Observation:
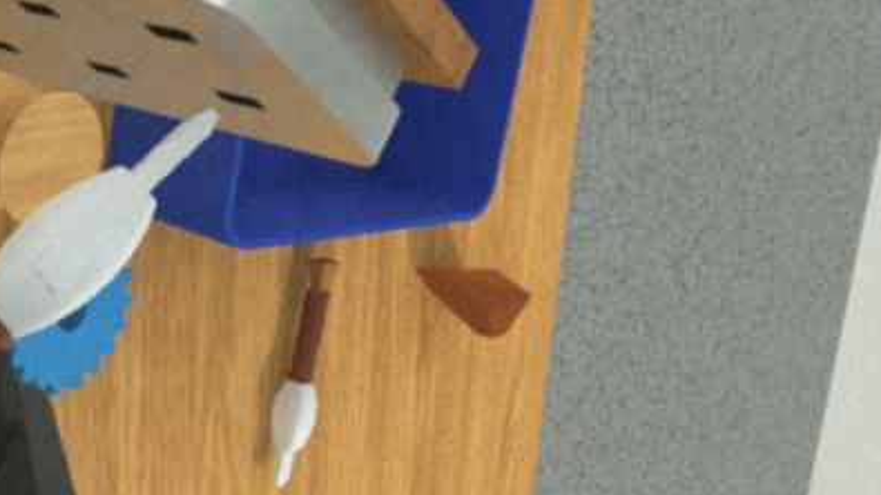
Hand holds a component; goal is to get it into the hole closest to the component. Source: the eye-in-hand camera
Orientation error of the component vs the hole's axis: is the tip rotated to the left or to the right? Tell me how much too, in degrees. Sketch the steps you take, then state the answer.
Tip at (210, 114)
30 mm back along its center line: (46, 268)
If it were straight, that would be at (106, 318)
The difference has a component of 74.9 px to the left
At about 8.05 px/mm, that's 74.9 / 8.05 = 9.3 mm
Its tail end leans asin(9.3 / 30) = 18° that way, so its tip points to the right
Final answer: Right, 18°
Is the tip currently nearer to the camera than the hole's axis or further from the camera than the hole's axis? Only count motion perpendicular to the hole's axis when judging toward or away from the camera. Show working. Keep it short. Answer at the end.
Tip at (210, 114), hole at (239, 100)
Gap along the axis ≈ 4.3 mm
Pushed straight in, it lands at (225, 85)
Its miss has a component of 7.3 px nearer to the camera
Scale that way ≈ 2.13 px/mm
Offset = 7.3 / 2.13 = 3.4 mm
Final answer: Nearer
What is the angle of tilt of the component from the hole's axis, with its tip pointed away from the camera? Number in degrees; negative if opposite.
9
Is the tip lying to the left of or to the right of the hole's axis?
Left
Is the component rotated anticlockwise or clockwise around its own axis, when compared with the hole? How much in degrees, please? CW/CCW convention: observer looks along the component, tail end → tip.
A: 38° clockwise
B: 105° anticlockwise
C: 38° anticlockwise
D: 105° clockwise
C
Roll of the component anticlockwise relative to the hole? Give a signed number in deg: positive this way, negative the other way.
38
